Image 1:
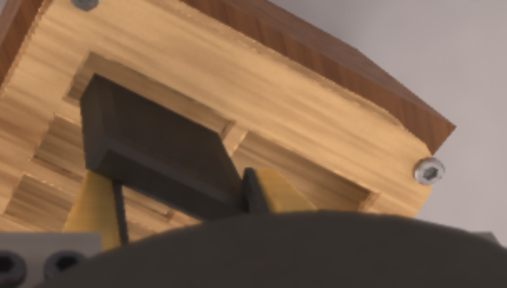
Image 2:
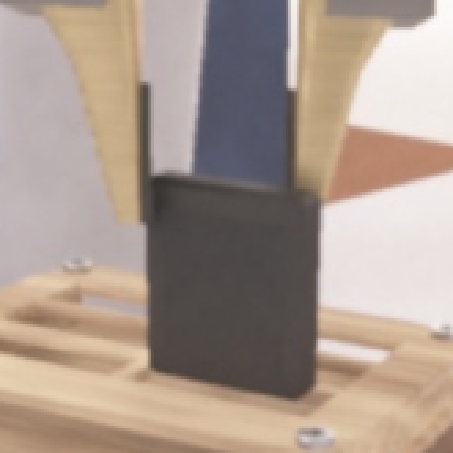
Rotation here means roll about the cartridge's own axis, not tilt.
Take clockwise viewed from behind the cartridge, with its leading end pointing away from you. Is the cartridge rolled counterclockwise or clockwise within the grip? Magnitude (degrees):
clockwise, 27 deg
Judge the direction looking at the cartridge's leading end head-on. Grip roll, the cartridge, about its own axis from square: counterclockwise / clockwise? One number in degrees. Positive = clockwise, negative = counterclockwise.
-27
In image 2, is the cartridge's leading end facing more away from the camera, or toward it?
away
